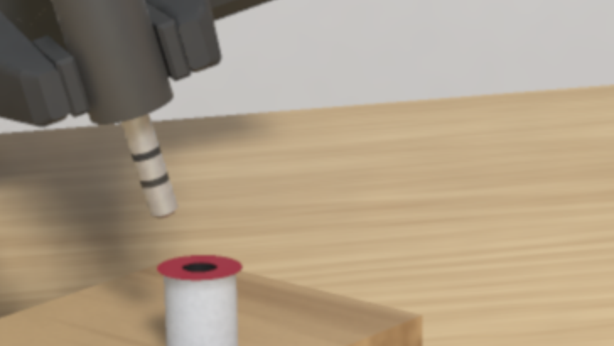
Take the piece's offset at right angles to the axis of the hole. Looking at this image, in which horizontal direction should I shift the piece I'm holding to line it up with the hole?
To the right.
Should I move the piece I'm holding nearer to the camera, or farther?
I should move it nearer.
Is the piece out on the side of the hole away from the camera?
Yes
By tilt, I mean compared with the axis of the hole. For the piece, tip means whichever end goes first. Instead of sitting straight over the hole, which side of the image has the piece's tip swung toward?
Right
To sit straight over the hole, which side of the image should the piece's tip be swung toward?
Left
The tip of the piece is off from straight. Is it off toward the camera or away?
away
